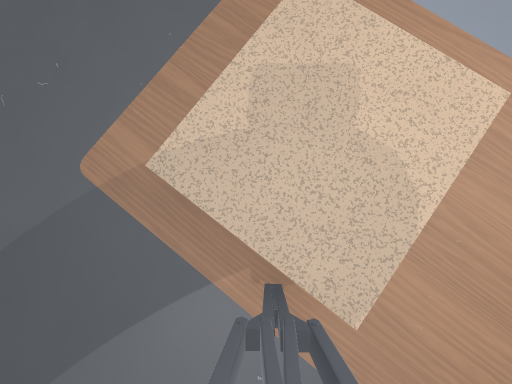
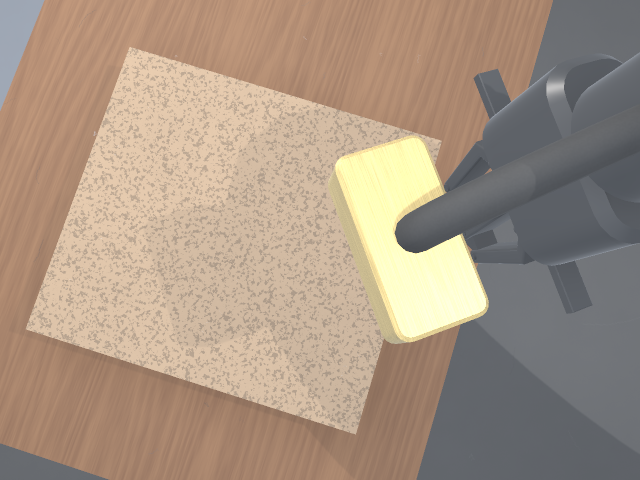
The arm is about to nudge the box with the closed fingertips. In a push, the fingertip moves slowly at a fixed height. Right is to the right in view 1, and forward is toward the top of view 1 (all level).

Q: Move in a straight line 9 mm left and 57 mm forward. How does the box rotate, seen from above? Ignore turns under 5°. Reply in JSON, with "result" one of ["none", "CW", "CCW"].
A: {"result": "CW"}
